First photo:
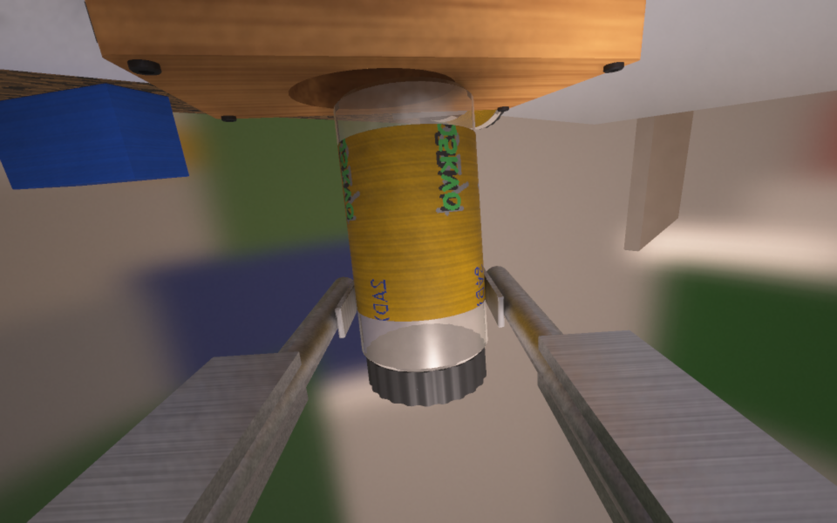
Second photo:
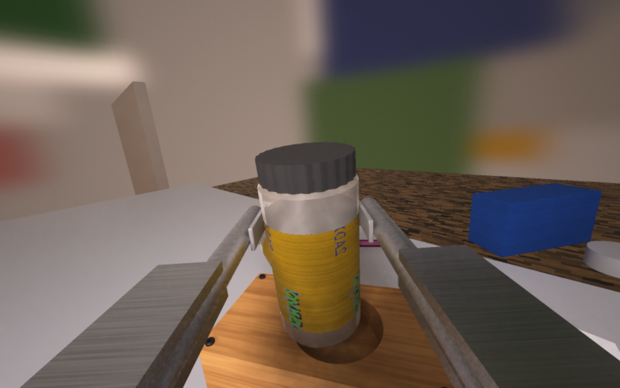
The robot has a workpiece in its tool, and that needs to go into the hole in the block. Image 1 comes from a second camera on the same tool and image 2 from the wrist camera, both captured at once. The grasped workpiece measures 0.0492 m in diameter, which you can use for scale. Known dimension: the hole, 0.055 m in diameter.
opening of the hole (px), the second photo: [336, 321]
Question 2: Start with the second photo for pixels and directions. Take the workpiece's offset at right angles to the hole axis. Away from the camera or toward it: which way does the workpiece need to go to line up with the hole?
toward
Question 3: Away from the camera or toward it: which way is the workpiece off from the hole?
away
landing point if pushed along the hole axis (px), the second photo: [321, 316]
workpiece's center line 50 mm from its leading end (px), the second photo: [314, 245]
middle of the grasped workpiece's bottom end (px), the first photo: [403, 103]
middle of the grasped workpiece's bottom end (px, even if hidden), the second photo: [320, 312]
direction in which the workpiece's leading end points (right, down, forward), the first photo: [-0.09, -0.99, -0.15]
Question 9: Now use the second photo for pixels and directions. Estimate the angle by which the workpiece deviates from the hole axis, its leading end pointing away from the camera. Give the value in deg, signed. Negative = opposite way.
+7.4
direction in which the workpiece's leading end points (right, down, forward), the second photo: [0.09, 0.92, 0.38]
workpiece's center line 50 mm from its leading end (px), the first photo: [415, 243]
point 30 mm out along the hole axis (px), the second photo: [334, 278]
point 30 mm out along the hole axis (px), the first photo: [383, 184]
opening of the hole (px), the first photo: [374, 93]
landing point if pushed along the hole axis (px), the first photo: [402, 94]
